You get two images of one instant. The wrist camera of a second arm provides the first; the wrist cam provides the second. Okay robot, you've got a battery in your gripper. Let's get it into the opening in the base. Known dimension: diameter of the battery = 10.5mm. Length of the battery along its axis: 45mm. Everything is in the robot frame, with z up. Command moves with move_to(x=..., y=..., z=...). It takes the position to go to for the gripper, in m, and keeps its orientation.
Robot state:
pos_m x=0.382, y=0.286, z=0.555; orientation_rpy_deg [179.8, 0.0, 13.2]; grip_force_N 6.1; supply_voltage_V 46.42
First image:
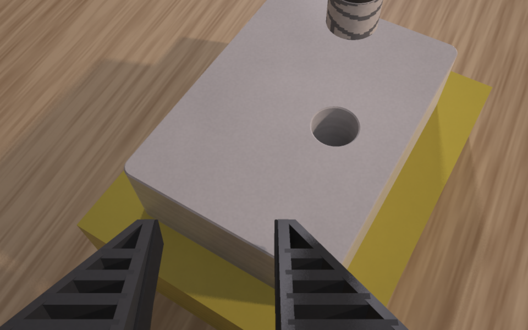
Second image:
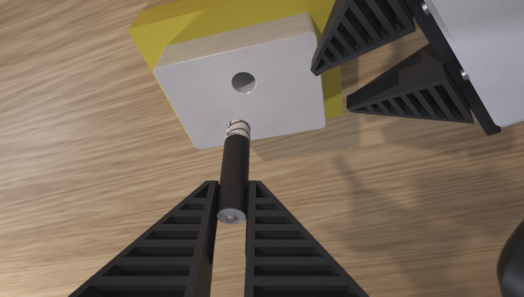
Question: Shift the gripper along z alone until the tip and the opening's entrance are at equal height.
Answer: move_to(x=0.382, y=0.286, z=0.520)
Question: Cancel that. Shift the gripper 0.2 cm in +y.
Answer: move_to(x=0.382, y=0.288, z=0.555)
